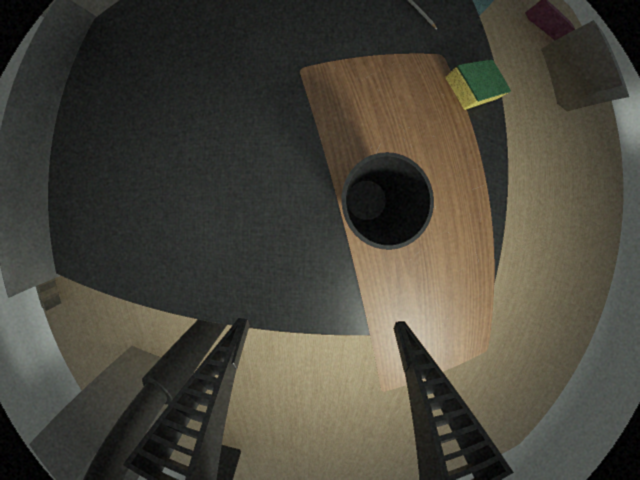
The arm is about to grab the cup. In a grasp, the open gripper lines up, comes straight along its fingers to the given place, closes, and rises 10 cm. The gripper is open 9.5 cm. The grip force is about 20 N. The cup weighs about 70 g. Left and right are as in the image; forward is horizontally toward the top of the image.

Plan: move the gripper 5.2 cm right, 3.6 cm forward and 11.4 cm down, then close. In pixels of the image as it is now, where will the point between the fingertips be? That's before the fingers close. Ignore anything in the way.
(370, 239)

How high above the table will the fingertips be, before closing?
3.3 cm

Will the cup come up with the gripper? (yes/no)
no
